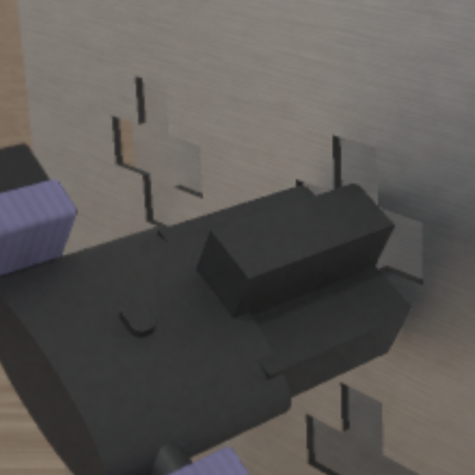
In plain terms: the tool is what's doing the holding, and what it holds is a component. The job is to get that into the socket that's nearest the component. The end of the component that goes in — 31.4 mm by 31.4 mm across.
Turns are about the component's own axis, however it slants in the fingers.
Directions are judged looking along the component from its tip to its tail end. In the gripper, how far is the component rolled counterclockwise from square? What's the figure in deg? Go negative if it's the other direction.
-5

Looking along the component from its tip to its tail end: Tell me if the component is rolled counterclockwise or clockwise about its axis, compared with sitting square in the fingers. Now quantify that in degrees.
clockwise, 5°
